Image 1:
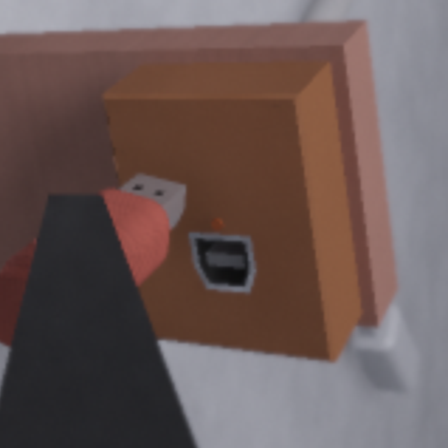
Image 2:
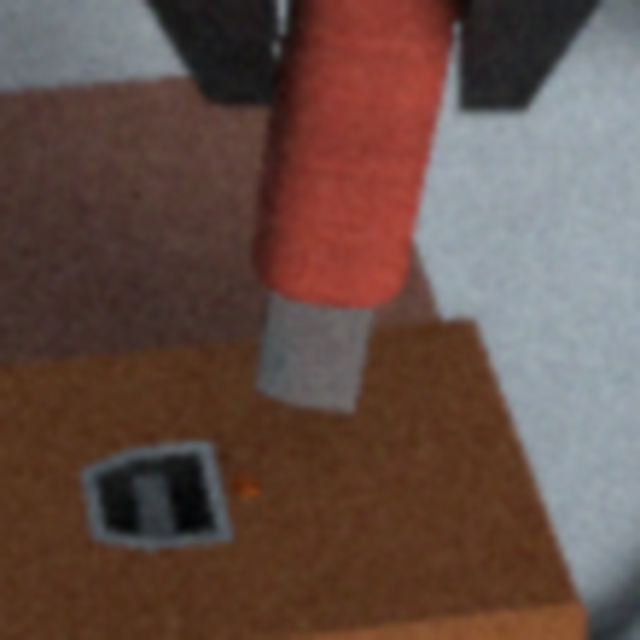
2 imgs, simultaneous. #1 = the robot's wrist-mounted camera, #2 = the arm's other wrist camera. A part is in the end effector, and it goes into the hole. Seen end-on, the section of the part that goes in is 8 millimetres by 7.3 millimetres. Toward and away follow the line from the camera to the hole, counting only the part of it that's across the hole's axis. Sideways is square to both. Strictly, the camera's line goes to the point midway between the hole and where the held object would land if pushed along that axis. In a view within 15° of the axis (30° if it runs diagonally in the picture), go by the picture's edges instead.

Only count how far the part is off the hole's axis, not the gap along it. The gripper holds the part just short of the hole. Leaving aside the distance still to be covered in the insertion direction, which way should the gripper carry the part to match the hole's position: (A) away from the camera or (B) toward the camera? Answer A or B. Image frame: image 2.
B
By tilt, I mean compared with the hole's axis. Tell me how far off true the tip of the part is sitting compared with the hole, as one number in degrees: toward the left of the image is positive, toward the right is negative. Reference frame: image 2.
6°
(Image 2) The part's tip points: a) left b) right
a
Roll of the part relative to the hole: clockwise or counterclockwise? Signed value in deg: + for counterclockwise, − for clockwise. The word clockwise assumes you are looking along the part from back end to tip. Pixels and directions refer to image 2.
-13
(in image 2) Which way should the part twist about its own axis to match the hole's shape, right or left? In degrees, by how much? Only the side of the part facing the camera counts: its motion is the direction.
right, 13 deg
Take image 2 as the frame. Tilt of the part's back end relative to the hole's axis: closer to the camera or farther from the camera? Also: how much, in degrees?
closer, 2 deg
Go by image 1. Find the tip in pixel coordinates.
(161, 200)
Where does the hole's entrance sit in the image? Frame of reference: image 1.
(223, 262)
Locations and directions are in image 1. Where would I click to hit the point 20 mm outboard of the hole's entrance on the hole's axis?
(173, 326)
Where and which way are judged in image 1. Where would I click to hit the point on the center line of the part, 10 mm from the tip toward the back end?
(135, 222)
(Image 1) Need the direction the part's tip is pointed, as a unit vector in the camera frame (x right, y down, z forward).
[0.47, -0.20, 0.86]
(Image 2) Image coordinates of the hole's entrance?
(154, 497)
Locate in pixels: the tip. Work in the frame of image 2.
(305, 372)
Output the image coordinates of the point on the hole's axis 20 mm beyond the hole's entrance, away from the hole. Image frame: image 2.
(149, 285)
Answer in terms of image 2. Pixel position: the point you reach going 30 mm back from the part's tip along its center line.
(364, 48)
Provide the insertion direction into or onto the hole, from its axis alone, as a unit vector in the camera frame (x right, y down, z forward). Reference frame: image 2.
[-0.03, 0.76, 0.65]
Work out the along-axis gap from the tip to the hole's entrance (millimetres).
4.4 mm
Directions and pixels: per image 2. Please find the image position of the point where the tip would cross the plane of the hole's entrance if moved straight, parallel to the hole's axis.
(304, 416)
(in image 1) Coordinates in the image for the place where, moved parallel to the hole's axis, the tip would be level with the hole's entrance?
(172, 188)
